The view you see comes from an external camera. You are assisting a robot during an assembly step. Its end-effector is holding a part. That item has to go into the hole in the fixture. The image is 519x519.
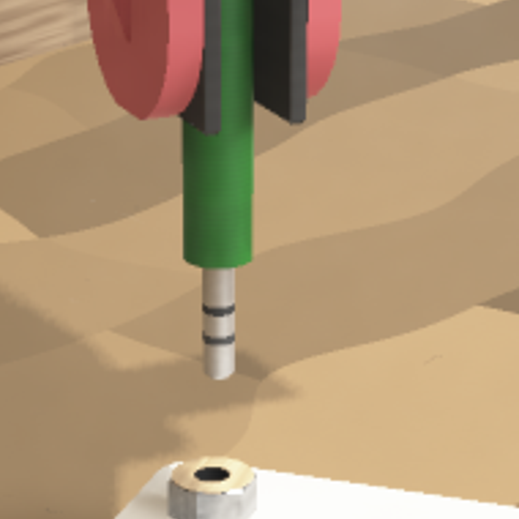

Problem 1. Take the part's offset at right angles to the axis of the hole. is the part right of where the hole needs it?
yes
